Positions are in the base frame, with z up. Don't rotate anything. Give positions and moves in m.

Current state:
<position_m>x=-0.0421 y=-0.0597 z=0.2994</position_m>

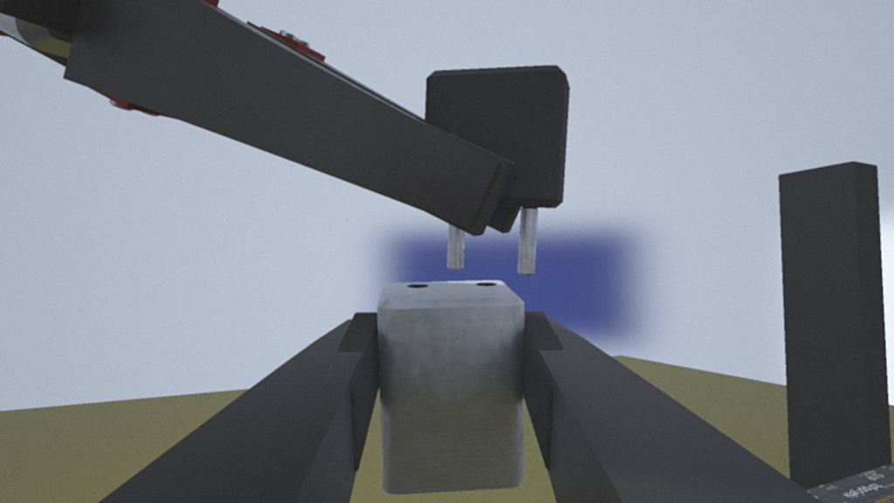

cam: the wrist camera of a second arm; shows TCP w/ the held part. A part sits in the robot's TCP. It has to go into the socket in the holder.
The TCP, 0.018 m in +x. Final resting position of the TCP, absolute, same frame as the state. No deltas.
x=-0.0241 y=-0.0597 z=0.2994
